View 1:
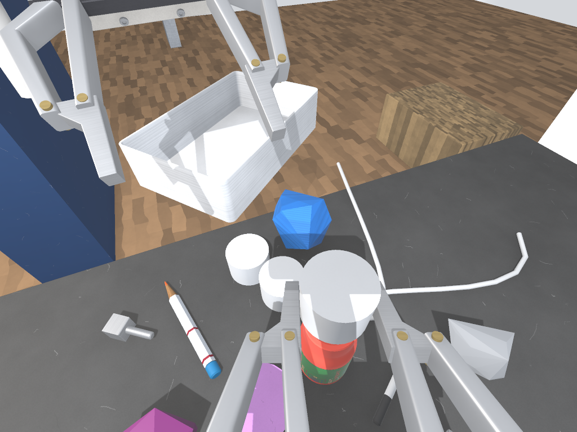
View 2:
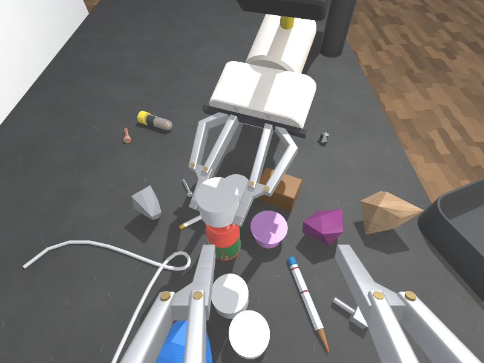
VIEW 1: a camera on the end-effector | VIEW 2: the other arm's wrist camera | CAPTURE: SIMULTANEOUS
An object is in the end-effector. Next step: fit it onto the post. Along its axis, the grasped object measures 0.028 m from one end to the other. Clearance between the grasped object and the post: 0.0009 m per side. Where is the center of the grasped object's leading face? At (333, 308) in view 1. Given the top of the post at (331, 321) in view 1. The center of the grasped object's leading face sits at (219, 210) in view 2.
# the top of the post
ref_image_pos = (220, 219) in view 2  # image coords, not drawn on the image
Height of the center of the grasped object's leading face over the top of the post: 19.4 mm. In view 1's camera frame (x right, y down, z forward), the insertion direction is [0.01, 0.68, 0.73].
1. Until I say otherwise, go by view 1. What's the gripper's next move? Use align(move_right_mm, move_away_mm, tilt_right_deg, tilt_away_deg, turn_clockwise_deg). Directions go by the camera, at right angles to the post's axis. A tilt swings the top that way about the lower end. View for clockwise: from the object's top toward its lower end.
align(0.6, 0.4, 0, 0, 0)
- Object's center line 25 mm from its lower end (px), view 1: (339, 285)
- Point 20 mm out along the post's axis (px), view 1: (335, 307)
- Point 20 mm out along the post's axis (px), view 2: (218, 209)
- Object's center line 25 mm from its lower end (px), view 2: (217, 195)
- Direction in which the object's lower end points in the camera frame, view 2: [0.04, 0.61, 0.79]
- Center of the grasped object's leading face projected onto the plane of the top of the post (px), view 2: (221, 219)
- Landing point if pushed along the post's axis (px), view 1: (330, 322)

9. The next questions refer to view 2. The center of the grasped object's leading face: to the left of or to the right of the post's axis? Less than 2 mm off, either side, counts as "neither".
neither
